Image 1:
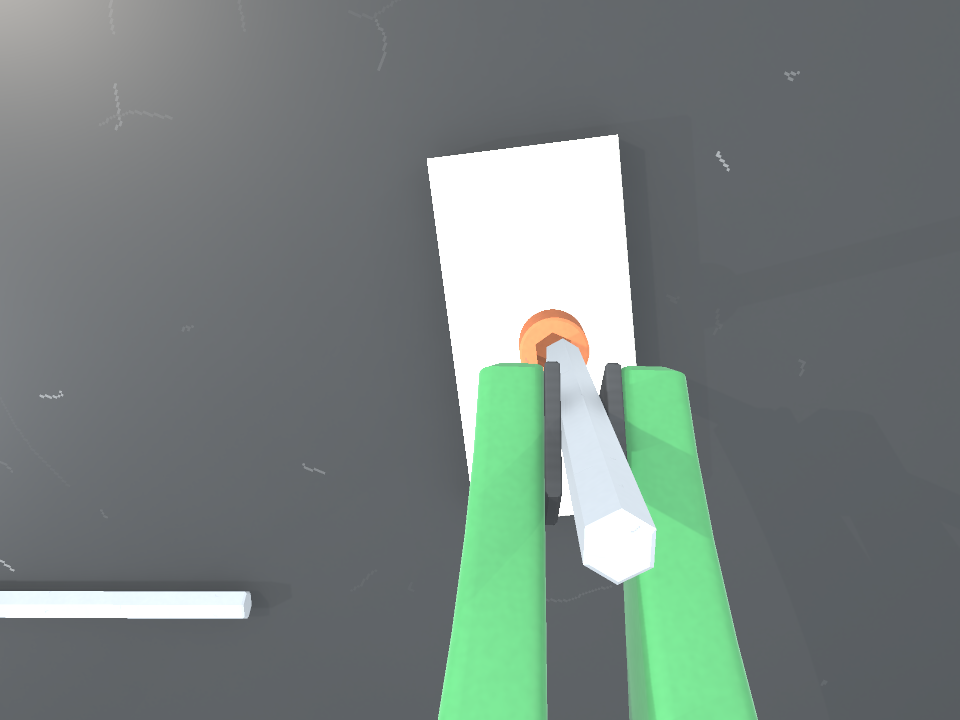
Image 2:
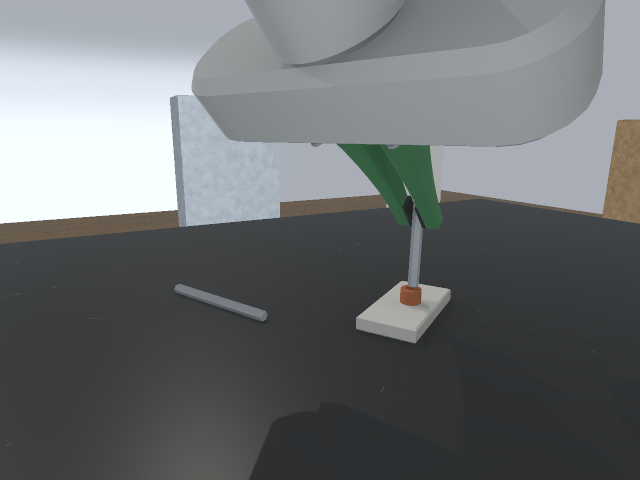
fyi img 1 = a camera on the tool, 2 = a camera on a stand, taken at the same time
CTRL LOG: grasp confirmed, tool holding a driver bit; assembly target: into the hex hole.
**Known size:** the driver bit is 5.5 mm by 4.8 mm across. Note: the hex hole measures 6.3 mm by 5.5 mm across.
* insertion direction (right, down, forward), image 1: [0.04, -0.24, 0.97]
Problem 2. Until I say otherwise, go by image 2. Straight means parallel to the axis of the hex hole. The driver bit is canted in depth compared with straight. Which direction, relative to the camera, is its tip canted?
Toward the camera
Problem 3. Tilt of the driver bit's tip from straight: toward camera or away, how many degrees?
Toward, 3°
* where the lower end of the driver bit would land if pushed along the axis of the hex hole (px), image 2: (412, 288)
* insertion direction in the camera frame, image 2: [0.00, 0.97, 0.23]
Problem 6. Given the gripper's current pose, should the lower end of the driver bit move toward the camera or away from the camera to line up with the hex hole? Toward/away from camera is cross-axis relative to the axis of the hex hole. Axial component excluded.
away
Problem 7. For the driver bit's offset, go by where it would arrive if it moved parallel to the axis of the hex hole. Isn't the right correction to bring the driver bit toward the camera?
No
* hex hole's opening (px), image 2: (411, 288)
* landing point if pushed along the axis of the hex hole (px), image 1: (561, 353)
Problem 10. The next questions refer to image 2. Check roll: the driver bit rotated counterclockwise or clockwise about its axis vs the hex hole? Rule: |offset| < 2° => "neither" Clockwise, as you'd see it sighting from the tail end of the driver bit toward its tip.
clockwise
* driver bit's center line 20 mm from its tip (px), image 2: (415, 247)
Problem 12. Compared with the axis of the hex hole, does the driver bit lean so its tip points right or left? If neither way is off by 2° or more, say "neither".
neither
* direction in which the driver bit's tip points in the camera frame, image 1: [0.04, -0.19, 0.98]
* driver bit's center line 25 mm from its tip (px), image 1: (573, 394)
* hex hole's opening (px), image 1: (554, 352)
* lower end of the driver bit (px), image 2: (413, 286)
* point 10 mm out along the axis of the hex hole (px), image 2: (412, 269)
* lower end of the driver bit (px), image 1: (562, 355)
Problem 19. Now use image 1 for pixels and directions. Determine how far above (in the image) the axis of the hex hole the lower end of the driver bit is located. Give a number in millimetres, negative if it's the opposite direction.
-0.2
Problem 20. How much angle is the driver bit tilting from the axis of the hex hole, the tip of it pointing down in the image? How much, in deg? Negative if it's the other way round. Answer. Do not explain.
3
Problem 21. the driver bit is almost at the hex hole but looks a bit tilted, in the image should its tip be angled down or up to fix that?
its tip should be angled up.
